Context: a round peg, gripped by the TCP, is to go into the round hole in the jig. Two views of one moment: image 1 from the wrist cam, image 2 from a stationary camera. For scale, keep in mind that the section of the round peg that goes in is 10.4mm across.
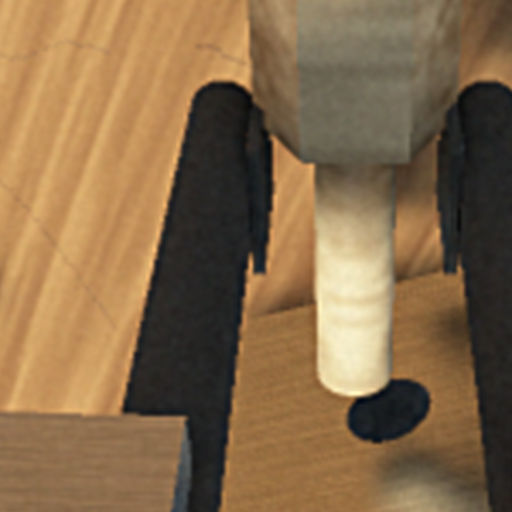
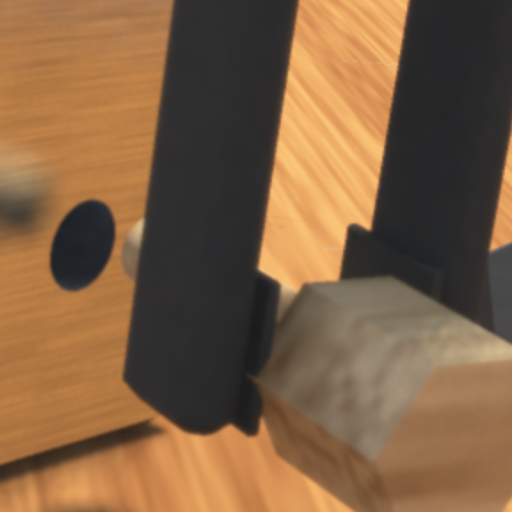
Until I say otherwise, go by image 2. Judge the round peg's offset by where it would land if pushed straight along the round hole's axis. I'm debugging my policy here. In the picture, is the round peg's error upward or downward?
Upward
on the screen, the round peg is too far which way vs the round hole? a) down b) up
b
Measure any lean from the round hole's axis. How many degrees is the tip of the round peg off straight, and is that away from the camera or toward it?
17°, away from the camera
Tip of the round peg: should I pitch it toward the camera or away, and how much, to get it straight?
Toward, 17°
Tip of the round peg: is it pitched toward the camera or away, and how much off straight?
Away, 17°
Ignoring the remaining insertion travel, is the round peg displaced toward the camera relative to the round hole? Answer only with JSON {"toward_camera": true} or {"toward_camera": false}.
{"toward_camera": false}
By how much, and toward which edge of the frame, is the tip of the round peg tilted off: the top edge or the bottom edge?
8° toward the top edge
